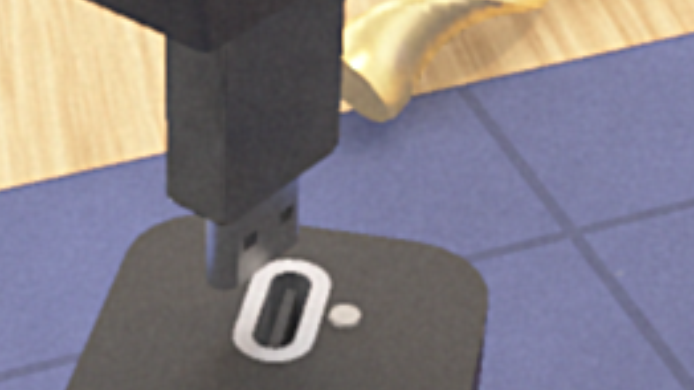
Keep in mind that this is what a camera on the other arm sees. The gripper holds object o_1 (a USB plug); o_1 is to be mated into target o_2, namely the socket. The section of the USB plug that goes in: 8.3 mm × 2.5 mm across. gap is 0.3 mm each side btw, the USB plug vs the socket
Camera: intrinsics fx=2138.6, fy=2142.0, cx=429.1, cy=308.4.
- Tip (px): [252, 261]
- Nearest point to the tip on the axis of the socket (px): [284, 261]
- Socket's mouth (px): [282, 309]

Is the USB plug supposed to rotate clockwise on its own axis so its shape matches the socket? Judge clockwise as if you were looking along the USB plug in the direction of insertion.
No
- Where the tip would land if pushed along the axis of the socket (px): [251, 309]

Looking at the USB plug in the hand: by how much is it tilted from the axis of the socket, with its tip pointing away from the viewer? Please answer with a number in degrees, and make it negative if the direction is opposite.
0
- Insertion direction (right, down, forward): [-0.07, 0.79, 0.62]
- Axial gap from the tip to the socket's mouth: 4.1 mm
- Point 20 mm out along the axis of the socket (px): [290, 56]
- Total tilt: 0°
